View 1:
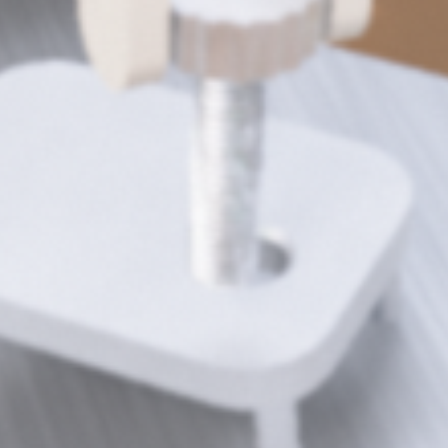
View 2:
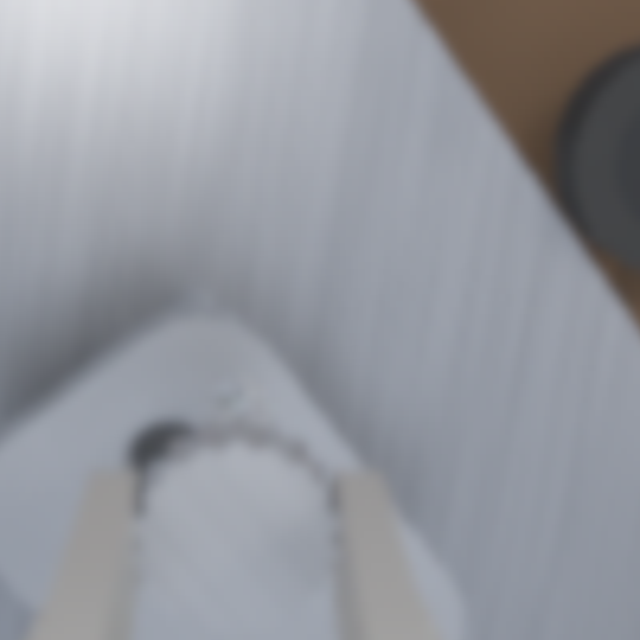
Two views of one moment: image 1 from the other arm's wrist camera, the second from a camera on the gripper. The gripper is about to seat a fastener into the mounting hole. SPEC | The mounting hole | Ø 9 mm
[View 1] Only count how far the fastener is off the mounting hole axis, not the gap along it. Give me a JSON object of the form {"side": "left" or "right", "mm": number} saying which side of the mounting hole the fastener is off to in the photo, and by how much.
{"side": "left", "mm": 3}
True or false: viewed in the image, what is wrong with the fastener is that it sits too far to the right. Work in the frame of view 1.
False
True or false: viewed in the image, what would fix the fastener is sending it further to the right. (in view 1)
True
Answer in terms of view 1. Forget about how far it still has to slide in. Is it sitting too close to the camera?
Yes
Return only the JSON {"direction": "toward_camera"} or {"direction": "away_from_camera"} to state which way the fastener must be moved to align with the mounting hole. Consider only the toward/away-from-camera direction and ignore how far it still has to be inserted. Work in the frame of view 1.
{"direction": "away_from_camera"}
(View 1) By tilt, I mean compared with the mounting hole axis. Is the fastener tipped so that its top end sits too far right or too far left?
right
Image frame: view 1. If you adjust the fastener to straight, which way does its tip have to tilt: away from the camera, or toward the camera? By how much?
Away from the camera, 3 degrees
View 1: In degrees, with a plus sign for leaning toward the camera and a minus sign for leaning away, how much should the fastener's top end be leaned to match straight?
+3°
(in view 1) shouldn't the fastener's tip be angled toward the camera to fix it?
no
